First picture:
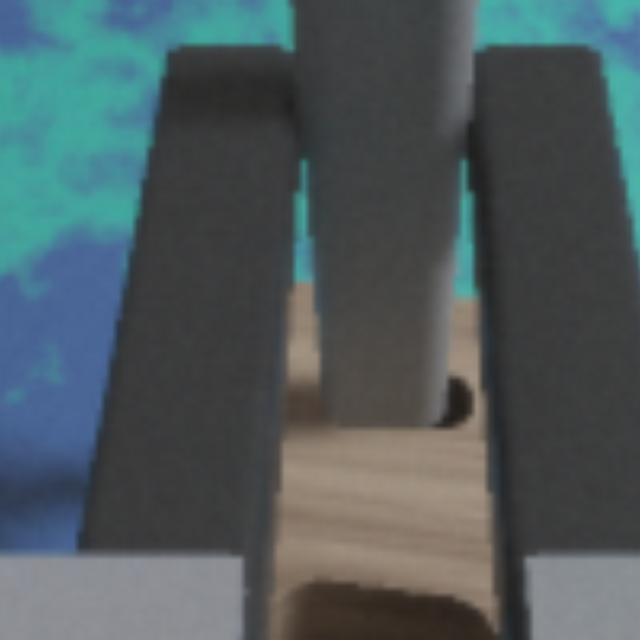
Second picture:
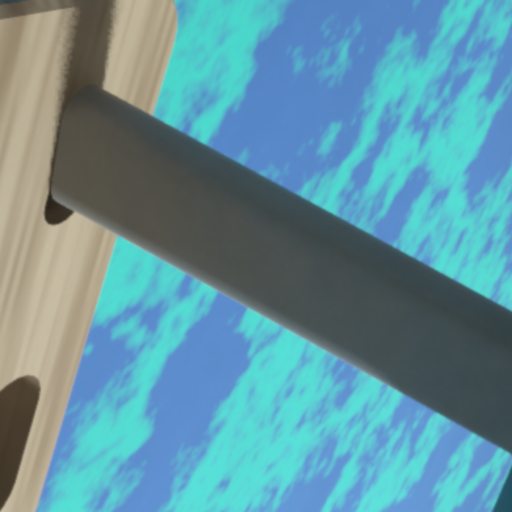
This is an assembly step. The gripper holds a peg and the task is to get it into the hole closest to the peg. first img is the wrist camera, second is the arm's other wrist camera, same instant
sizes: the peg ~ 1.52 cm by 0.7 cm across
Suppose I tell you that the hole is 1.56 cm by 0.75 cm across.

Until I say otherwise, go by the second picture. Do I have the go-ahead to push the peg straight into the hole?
No. Twist the peg 6.9° clockwise, as seen from its rear end. Shift the peg 2.4 mm toward the bottom of the picture and 2.7 mm away from the viewer. Then push it straight in.
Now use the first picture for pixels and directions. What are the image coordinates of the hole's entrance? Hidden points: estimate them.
x=412, y=396
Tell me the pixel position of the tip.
x=384, y=401
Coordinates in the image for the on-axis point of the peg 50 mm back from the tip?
x=384, y=213
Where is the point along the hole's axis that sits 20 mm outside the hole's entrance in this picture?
x=418, y=331
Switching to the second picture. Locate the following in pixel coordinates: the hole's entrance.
x=74, y=166
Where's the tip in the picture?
x=76, y=144
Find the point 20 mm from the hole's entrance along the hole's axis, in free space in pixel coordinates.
x=219, y=250
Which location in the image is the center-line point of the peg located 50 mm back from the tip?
x=456, y=352
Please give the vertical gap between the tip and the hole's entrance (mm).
0.3 mm
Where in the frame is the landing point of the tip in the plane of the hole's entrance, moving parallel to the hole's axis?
x=74, y=143
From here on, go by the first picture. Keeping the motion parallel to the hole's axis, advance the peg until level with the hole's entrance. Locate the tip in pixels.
x=383, y=402
